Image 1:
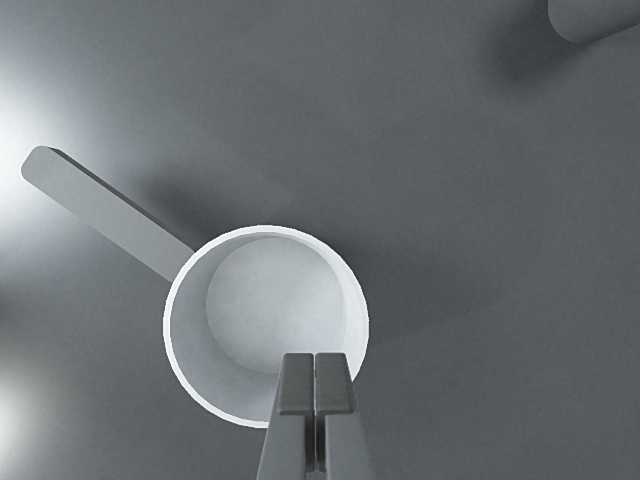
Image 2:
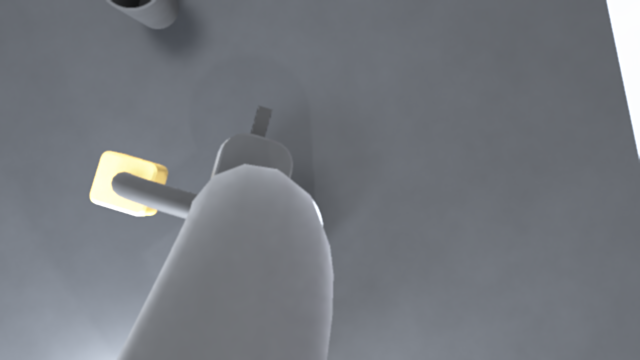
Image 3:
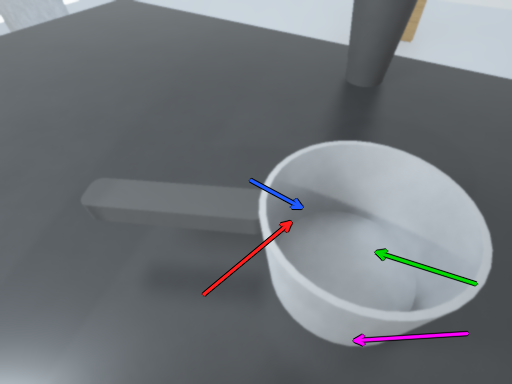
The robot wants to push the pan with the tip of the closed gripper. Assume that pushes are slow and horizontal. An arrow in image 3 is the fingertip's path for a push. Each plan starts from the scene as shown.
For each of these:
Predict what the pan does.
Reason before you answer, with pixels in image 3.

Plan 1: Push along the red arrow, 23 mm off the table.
Center of mass: (339, 245)
Path: (204, 294) to (290, 222)
Looking along the push, its line passes 35 mm left of the center of mass.
Pushing on the left turns it clockwise.
Answer: It slides, and turns clockwise by about 25° (seen from above).

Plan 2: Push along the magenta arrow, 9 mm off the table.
Center of mass: (339, 245)
Path: (467, 333) to (355, 340)
Looking along the push, its line passes 50 mm left of the center of mass.
Pushing on the left turns it clockwise.
Answer: It slides, and turns clockwise by about 20° (seen from above).
